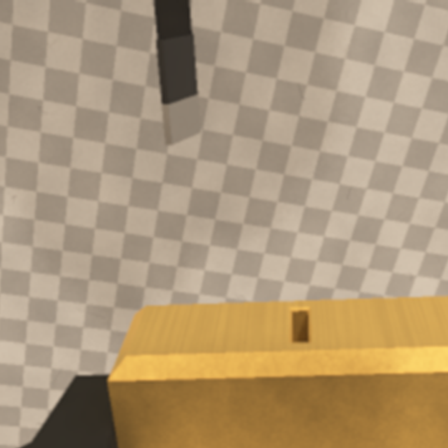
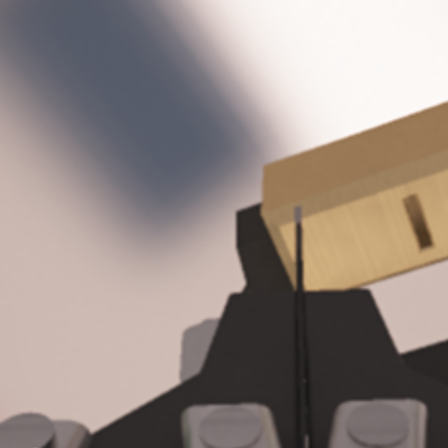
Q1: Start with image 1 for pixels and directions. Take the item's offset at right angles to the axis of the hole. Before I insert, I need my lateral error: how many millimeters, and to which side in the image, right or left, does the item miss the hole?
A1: 11.0 mm, left
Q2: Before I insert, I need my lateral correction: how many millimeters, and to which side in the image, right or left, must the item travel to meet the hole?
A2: 11.0 mm, right
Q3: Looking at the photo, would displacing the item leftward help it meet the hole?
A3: No
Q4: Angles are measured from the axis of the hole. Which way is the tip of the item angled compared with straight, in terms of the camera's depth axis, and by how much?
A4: Toward the camera, 2°
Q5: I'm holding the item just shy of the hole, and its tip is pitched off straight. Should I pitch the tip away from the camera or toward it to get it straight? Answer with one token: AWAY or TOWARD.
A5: AWAY
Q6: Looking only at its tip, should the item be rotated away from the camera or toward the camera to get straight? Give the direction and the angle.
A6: Away from the camera, 2°
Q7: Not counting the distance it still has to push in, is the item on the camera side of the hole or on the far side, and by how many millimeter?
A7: On the far side, 13.7 mm.
